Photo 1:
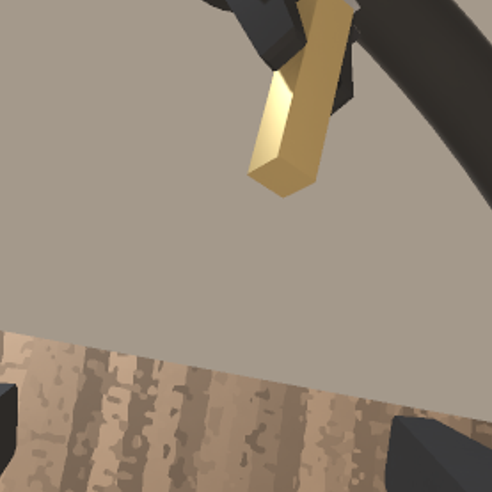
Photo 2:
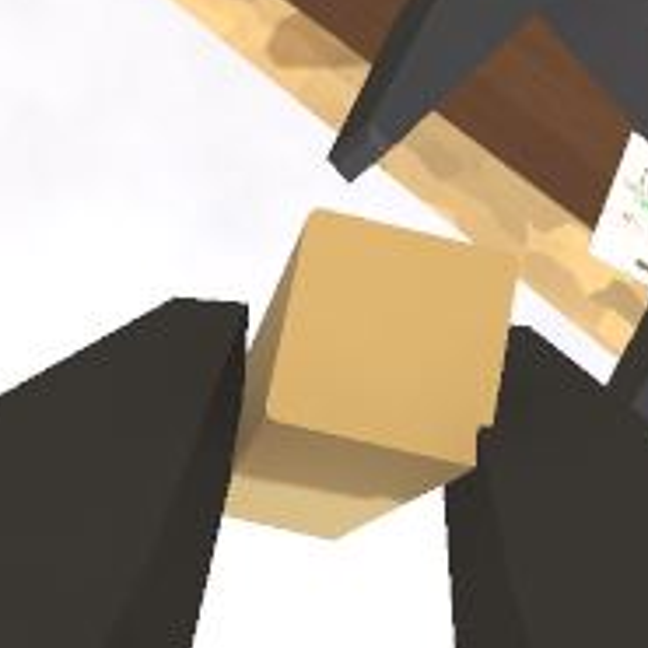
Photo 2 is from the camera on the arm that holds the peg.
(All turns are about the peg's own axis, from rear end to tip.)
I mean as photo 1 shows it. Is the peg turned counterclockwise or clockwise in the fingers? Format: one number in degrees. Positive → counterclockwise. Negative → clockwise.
6.8
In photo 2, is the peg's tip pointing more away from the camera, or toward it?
Away
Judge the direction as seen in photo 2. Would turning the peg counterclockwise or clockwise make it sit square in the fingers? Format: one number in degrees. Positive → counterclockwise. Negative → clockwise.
6.8
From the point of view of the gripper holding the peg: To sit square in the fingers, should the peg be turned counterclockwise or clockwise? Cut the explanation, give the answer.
Counterclockwise
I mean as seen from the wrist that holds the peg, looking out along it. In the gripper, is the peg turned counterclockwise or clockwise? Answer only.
Clockwise
